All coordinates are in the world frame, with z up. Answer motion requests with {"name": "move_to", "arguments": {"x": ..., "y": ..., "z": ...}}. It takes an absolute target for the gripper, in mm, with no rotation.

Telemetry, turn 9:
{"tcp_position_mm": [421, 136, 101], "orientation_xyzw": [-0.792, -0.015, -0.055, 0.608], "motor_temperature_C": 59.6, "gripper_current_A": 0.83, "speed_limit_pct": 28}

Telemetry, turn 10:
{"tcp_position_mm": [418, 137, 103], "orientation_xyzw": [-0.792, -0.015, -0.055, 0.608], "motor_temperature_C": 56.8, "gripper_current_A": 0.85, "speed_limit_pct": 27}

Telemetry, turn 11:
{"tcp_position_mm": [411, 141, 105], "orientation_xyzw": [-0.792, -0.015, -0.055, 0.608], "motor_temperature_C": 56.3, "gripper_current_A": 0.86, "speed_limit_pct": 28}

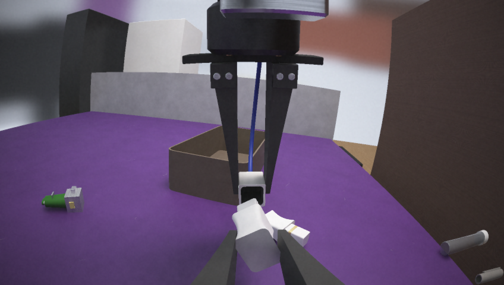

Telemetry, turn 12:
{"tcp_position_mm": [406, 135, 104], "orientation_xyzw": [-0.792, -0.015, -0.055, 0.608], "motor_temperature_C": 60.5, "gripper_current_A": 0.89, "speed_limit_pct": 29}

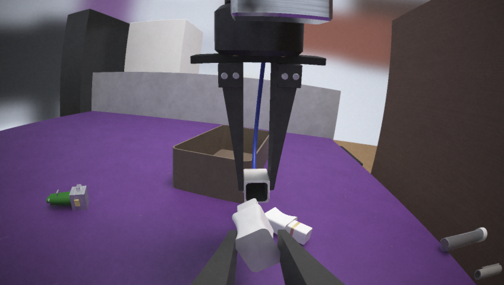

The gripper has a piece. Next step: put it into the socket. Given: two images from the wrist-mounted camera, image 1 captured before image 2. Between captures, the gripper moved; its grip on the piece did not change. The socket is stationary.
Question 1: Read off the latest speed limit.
29%
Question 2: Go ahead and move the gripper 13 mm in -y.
{"name": "move_to", "arguments": {"x": 406, "y": 122, "z": 104}}
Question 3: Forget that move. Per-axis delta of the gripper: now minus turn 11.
[-5, -6, -1]
